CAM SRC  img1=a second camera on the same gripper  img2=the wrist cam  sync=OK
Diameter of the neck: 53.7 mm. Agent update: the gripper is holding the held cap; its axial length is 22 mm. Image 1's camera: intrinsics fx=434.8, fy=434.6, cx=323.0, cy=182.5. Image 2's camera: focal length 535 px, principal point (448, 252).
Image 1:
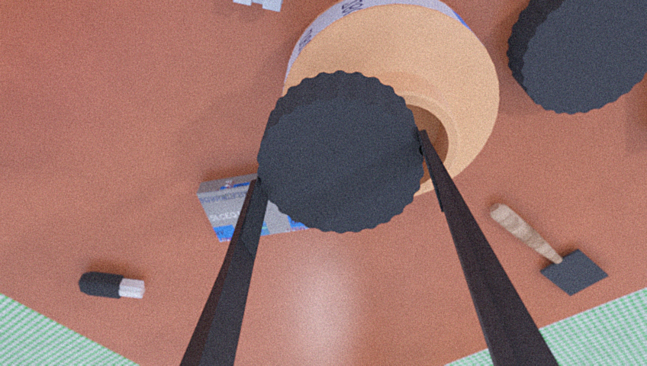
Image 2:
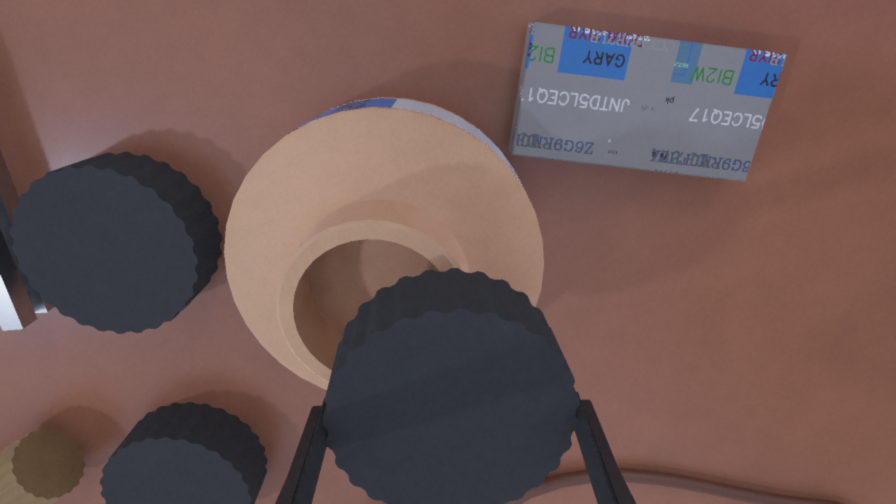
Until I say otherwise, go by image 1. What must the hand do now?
Tilt the held cap's back end 2.7° to the right, pivoting on its leading end. Move the held cap 21.7 mm to the right and 11.4 mm away from the viewer. Then guide it straight on.
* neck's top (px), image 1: (395, 151)
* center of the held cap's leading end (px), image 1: (340, 141)
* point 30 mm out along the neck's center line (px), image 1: (405, 195)
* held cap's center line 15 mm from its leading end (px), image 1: (339, 162)
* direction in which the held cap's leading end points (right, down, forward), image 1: [0.06, -0.61, 0.79]
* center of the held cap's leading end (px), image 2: (447, 369)
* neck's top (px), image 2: (374, 315)
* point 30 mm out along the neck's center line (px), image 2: (358, 381)
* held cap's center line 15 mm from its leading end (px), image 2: (450, 404)
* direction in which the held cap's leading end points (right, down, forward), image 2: [-0.06, -0.37, 0.93]
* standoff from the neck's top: 4.5 mm
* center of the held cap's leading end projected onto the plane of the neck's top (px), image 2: (447, 360)
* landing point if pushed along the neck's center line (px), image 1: (340, 135)
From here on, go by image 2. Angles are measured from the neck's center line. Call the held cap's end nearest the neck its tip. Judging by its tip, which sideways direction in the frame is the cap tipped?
Left
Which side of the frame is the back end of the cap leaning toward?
Right
